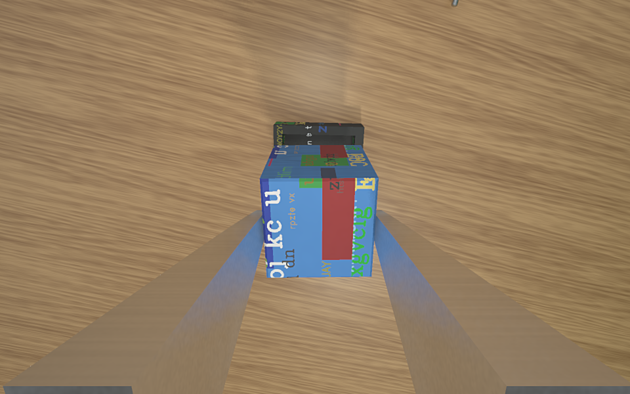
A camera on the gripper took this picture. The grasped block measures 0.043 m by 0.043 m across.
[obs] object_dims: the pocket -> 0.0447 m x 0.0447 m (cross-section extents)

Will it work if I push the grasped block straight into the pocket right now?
No. Tilt the grasped block's tail end 3° up in the image, pivoting on its leading end. Move the grasped block 2.4 mm down in the image. Then guide it straight in.
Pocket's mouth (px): (317, 170)
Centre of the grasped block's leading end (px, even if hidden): (317, 185)
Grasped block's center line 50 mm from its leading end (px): (319, 231)
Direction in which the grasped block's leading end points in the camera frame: [-0.02, -0.38, 0.92]
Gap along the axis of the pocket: 38.3 mm
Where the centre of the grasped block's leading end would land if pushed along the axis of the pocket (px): (317, 166)
